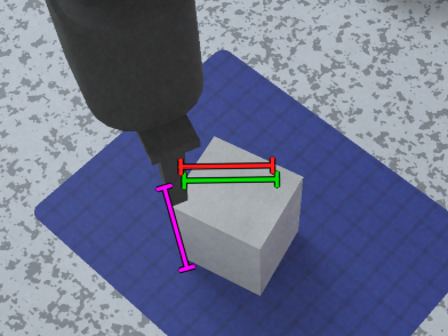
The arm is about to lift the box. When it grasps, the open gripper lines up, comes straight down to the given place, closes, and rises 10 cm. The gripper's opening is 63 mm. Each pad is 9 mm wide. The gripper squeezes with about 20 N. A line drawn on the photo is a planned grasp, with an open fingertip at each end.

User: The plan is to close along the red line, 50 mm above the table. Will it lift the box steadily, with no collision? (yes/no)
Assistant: no
